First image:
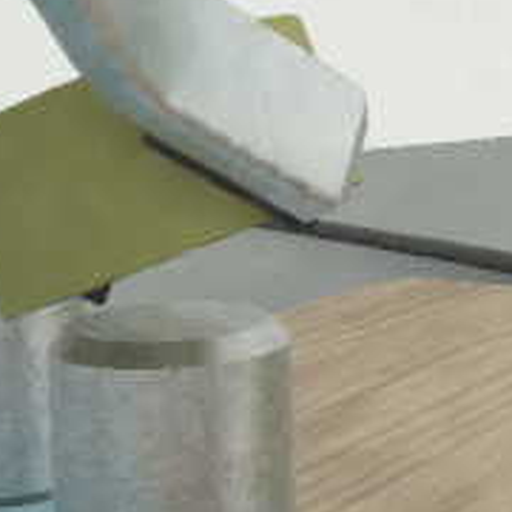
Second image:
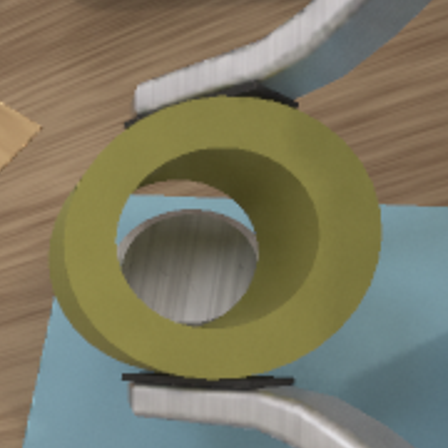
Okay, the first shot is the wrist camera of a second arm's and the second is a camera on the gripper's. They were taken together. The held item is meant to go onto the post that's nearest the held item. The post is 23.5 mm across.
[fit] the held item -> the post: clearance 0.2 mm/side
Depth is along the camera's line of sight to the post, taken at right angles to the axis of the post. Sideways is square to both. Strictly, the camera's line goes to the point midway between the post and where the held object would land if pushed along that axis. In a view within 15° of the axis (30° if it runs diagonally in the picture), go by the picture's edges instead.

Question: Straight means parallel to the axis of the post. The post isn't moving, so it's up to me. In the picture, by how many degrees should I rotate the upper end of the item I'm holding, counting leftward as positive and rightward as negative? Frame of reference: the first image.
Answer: -19°

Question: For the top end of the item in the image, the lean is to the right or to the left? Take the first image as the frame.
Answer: left

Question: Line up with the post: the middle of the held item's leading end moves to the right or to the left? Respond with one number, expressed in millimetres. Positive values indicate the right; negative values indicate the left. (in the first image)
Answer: -1.9

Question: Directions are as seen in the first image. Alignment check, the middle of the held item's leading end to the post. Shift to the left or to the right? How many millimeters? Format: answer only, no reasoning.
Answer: left, 1.9 mm

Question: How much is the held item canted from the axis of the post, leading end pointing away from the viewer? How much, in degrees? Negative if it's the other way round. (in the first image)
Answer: -8

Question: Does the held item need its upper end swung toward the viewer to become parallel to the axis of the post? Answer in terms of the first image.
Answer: yes

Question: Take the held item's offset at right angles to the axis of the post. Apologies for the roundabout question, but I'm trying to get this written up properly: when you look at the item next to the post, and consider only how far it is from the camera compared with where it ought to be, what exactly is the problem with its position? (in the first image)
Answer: It's too far from the camera

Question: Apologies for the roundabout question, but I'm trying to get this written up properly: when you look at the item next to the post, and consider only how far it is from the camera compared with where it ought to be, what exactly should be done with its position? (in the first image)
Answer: Move it closer to the camera
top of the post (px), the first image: (169, 320)
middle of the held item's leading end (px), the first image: (186, 250)
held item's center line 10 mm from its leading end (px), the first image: (150, 154)
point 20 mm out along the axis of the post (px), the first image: (161, 113)
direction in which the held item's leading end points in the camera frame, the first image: [0.36, 0.93, -0.03]
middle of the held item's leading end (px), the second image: (172, 255)
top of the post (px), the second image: (187, 267)
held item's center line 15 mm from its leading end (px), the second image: (207, 240)
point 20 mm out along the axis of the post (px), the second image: (202, 211)
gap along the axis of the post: 6.5 mm
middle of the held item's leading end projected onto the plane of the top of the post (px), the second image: (168, 271)
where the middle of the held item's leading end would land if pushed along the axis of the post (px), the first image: (189, 315)

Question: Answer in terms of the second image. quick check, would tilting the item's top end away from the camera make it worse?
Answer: no
